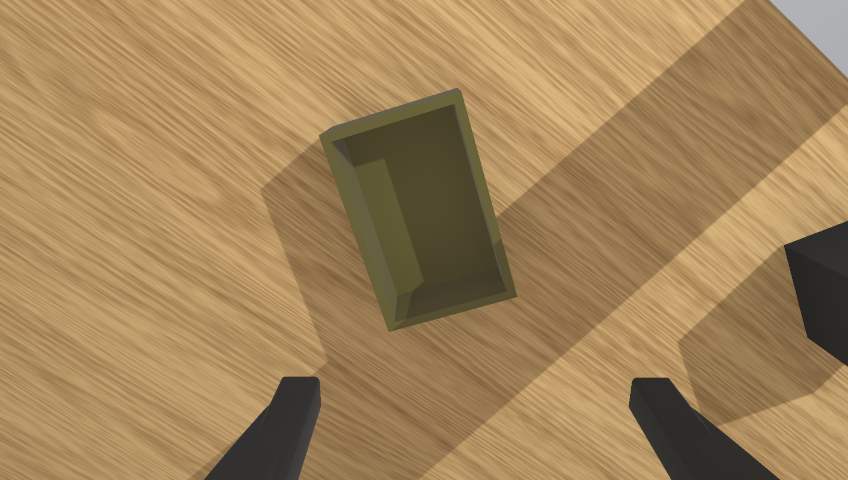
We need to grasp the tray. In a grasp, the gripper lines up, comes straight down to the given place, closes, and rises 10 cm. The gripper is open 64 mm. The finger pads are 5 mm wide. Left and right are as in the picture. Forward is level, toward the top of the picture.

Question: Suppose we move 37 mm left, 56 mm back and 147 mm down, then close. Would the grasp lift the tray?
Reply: No

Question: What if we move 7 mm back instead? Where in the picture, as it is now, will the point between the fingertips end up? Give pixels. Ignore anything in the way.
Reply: [474, 420]

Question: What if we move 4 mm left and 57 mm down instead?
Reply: [446, 286]

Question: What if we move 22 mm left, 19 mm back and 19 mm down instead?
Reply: [379, 414]
